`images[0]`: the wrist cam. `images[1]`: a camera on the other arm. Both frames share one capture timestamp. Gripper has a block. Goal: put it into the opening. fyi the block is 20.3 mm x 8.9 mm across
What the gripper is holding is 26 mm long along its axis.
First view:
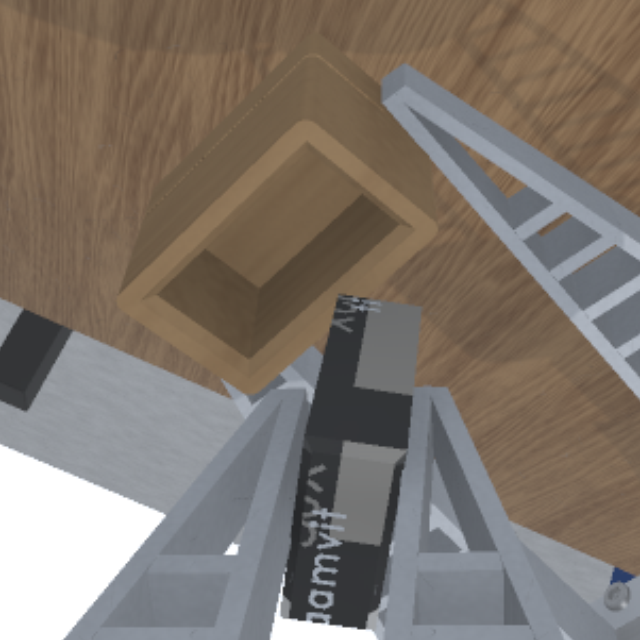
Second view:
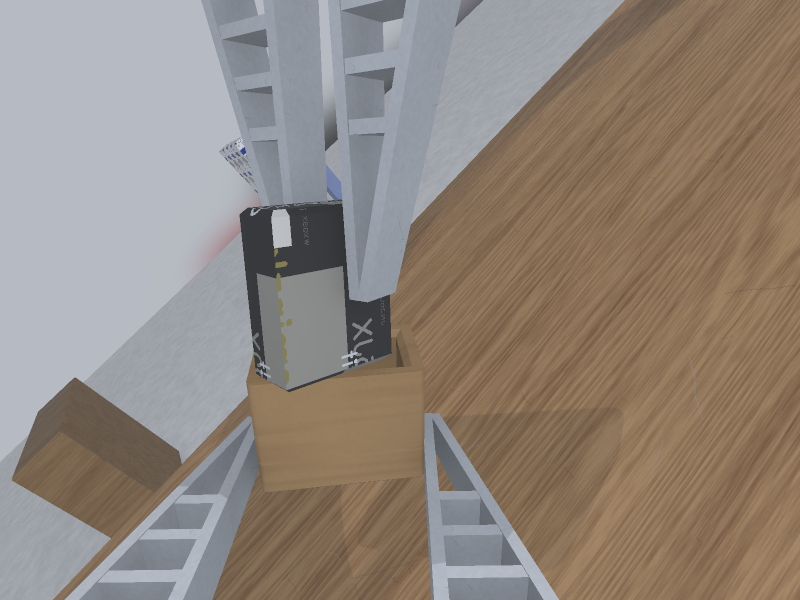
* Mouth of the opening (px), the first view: [276, 266]
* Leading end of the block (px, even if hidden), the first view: [368, 376]
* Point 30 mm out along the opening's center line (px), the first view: [251, 463]
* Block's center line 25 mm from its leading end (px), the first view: [341, 534]
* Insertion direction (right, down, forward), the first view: [-0.07, -0.46, 0.89]
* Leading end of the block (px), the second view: [326, 368]
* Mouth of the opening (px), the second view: [335, 351]
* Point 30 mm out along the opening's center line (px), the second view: [324, 194]
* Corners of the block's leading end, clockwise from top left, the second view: [264, 379], [357, 348], [384, 358], [289, 392]
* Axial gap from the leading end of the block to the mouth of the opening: 4.9 mm
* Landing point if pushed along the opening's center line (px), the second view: [329, 394]
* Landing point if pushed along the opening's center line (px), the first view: [368, 348]

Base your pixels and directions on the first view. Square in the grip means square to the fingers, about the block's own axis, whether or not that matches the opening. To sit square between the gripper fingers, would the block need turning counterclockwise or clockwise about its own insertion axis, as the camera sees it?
Counterclockwise

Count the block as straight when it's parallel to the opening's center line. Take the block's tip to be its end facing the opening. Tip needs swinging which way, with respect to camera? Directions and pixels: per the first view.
Toward the camera.

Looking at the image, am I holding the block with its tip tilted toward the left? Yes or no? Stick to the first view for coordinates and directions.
No

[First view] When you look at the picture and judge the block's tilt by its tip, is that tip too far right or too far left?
The tip is too far right.

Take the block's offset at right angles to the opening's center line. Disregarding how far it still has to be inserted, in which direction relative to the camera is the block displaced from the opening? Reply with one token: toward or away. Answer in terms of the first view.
away

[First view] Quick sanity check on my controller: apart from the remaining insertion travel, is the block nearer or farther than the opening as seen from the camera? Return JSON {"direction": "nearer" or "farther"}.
{"direction": "farther"}

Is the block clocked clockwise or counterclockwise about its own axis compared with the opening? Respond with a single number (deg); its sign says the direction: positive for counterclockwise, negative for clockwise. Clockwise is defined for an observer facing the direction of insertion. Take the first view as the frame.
+36

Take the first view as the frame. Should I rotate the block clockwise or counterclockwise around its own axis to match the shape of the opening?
Clockwise
